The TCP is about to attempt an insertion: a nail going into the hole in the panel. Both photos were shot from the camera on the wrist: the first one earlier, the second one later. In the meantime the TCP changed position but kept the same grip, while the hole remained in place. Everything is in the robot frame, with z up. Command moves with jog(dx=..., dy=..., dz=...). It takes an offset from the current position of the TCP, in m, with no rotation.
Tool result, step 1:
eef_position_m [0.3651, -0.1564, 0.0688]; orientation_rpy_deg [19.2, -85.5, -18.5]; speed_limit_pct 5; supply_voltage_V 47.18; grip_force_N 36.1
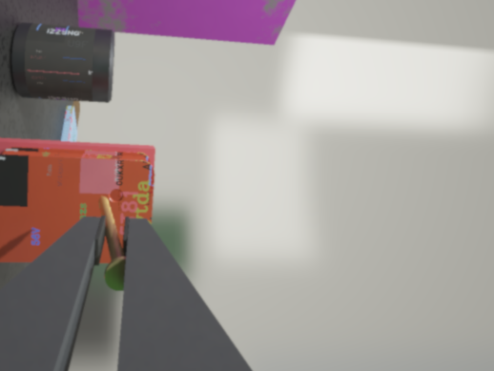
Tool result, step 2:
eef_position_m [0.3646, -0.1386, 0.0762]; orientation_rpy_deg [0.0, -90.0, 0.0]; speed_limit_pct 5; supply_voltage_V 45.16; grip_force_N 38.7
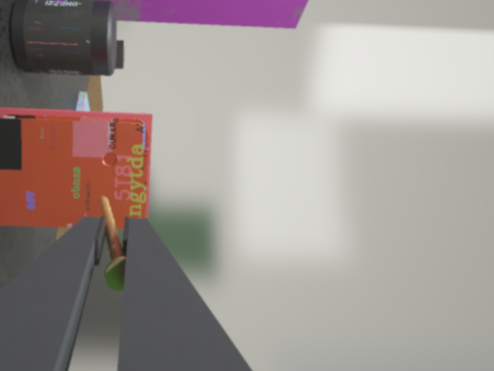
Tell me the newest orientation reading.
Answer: [0.0, -90.0, 0.0]
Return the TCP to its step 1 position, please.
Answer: jog(dx=0.0005, dy=-0.0178, dz=-0.0074)
